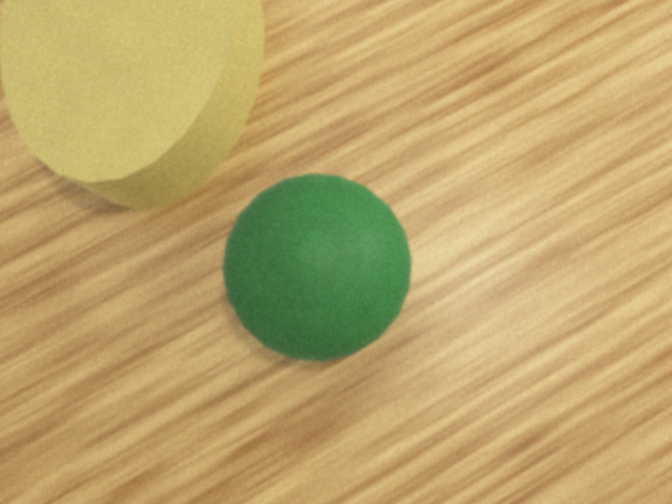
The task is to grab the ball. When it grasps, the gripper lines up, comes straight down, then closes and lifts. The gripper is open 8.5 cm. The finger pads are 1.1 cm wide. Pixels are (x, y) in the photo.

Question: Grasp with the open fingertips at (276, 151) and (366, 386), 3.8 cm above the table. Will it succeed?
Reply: Yes
